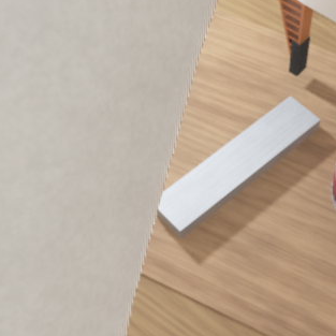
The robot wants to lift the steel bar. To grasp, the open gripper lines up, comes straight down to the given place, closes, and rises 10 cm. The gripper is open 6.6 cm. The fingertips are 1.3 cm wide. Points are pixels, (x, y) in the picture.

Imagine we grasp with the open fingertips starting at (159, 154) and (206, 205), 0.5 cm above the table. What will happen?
A finger hits the steel bar on the way in.
